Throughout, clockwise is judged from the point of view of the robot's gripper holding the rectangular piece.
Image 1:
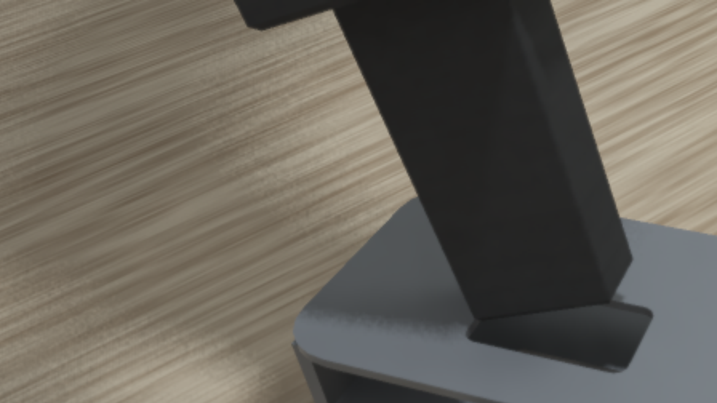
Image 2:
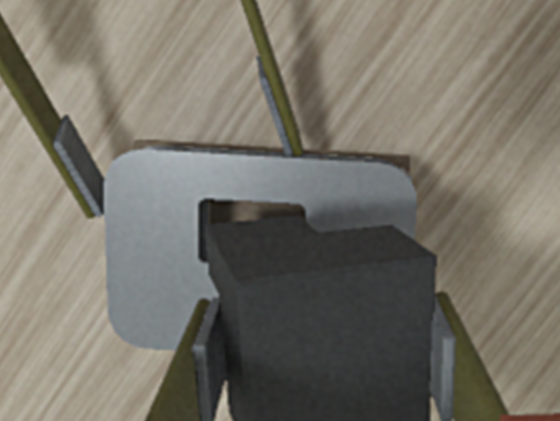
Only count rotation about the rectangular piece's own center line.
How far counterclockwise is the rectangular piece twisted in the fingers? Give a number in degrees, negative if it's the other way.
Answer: -0.4
